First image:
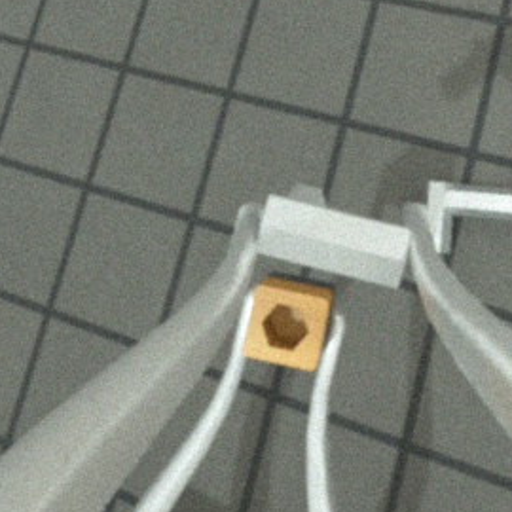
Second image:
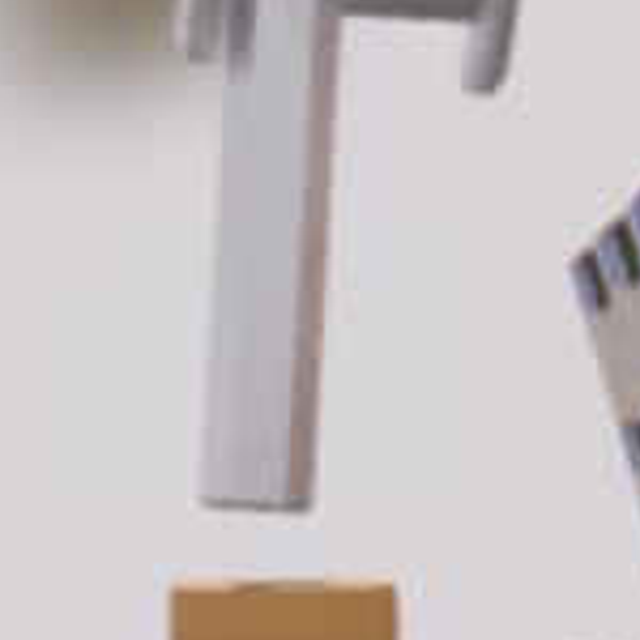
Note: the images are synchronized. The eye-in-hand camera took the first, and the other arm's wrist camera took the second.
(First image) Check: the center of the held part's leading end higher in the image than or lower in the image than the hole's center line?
Higher
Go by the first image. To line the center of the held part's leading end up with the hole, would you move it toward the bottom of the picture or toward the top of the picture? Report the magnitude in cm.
Down, 2.45 cm
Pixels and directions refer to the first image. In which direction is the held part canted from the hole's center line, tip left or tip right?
Left
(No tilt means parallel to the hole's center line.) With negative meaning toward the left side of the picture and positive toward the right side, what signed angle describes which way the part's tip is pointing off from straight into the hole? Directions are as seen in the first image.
-4°
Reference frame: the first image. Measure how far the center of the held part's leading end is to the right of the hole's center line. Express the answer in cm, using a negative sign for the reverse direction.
0.44
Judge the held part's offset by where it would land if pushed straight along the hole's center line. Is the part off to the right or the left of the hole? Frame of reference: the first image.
It's off to the right.
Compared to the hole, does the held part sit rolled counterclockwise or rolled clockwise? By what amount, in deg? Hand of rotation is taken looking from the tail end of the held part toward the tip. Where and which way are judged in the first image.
Clockwise, 3°
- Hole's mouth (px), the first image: (285, 327)
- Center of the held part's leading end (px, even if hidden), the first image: (305, 206)
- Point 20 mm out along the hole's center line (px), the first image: (271, 349)
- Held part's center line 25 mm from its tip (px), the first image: (300, 217)
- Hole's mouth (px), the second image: (278, 583)
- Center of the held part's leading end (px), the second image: (255, 511)
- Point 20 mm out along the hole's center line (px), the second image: (274, 303)
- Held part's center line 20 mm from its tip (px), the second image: (269, 275)
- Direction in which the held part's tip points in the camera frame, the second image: [-0.06, 0.99, -0.09]
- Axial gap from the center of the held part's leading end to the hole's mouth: 0.52 cm
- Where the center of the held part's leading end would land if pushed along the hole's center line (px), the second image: (256, 572)
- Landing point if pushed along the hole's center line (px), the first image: (307, 205)
